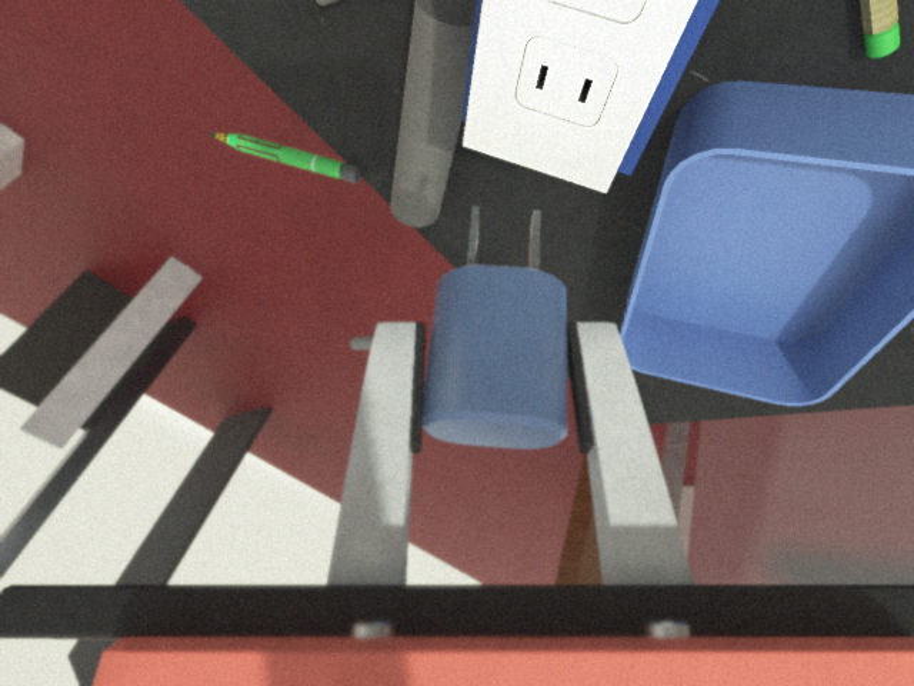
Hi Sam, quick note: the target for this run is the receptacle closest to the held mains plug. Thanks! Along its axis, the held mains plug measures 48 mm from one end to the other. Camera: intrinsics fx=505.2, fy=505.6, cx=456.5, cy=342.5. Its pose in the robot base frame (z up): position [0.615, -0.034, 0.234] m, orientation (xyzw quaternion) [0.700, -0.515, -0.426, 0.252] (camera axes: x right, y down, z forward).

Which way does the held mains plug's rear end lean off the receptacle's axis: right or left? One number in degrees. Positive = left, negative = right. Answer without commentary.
-15.5
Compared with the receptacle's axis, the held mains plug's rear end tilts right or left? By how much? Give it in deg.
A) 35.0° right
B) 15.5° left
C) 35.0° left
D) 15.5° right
D
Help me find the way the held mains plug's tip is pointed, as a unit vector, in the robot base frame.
[0.08, 0.26, -0.96]
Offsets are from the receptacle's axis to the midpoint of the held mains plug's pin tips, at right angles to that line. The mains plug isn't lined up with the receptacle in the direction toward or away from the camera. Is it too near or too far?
Too near
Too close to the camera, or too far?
Too close.
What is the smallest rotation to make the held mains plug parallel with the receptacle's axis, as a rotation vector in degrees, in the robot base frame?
[-15, 5, 0]
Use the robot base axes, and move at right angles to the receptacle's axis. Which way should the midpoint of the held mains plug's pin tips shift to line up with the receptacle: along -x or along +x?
-x
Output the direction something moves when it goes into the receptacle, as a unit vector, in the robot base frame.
[0.00, 0.00, -1.00]
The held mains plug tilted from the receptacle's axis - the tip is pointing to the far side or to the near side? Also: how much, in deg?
Near side, 3.3°
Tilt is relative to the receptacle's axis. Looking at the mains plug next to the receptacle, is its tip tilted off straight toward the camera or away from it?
Its tip is tilted off toward the camera.
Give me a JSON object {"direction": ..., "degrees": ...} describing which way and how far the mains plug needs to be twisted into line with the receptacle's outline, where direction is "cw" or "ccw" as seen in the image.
{"direction": "cw", "degrees": 6.2}
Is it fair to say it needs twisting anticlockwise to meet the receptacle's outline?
No
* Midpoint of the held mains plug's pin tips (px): (505, 217)
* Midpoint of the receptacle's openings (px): (563, 84)
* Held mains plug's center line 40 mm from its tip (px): (495, 391)
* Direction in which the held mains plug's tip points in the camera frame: [0.09, -0.89, 0.44]
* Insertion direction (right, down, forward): [0.34, -0.79, 0.51]
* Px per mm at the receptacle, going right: 3.6
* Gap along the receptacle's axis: 59.5 mm
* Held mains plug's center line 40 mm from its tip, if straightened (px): (439, 369)
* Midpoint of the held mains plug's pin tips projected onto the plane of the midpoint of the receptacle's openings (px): (567, 72)
